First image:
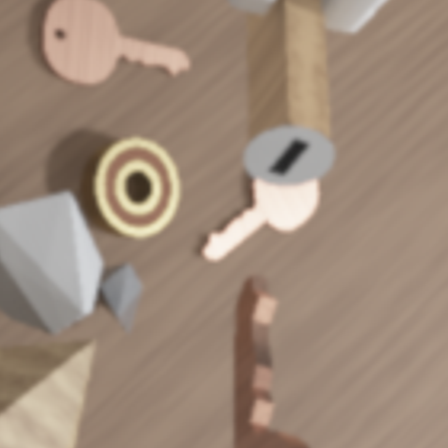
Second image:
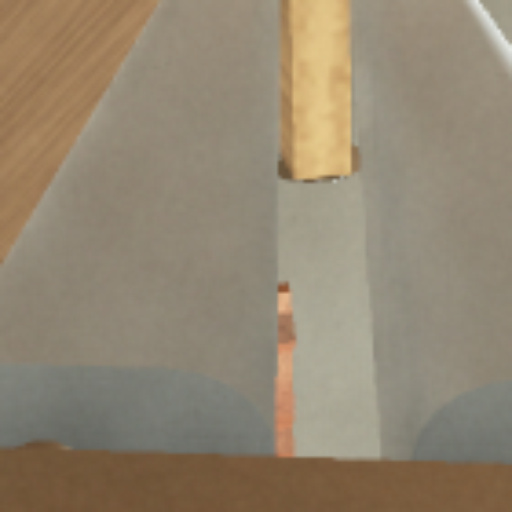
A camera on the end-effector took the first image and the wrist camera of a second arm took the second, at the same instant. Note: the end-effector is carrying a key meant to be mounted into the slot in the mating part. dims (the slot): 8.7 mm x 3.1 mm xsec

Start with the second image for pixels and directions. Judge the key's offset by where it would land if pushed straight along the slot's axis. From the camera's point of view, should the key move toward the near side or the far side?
Toward the near side.

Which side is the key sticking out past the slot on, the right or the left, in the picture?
left
